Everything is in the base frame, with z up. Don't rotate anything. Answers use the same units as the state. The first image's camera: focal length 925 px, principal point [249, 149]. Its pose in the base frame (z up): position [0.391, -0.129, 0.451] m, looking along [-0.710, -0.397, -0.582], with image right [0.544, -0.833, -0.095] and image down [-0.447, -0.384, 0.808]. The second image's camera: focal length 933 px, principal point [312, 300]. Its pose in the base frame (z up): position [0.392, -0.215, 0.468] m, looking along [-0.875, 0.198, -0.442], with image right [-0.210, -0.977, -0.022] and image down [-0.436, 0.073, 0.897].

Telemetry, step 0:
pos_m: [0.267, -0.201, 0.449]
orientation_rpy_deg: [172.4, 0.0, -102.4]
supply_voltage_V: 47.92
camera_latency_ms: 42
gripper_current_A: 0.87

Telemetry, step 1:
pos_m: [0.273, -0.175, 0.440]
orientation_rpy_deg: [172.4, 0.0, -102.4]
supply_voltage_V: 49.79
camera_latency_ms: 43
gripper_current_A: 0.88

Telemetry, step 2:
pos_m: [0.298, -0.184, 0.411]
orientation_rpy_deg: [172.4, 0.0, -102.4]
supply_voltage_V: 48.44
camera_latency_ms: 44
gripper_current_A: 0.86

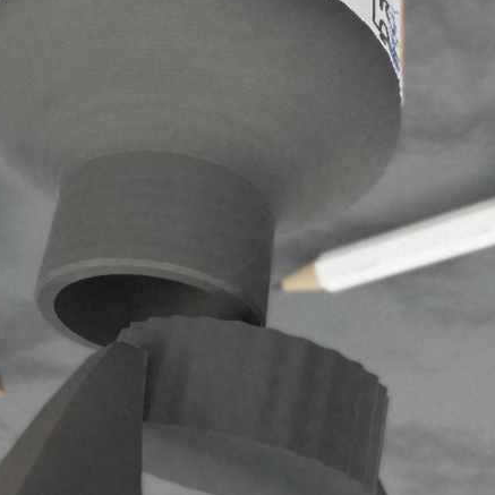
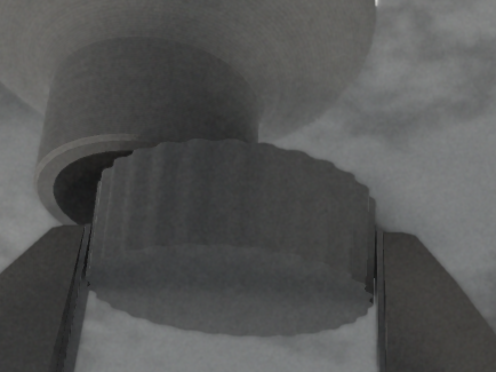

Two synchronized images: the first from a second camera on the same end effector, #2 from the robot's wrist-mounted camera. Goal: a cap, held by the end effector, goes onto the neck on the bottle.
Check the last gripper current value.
0.86 A
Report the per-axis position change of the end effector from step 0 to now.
[0.031, 0.017, -0.038]
